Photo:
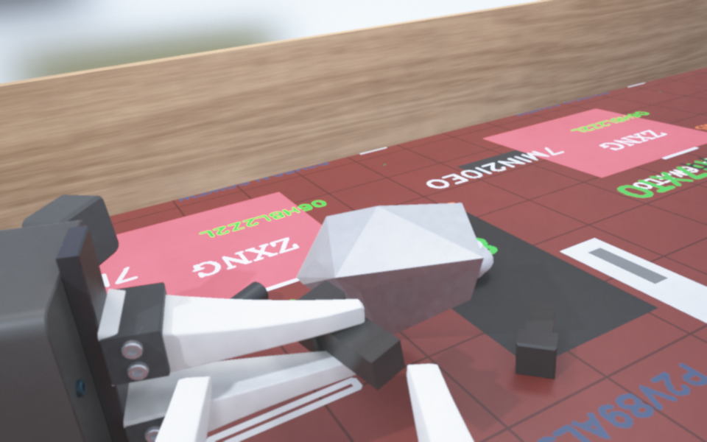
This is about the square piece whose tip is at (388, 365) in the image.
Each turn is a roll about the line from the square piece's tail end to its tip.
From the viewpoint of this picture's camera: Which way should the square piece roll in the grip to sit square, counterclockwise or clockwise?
Clockwise
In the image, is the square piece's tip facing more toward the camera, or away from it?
Toward
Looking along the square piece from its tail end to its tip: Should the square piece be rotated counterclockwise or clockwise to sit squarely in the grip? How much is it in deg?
10° counterclockwise
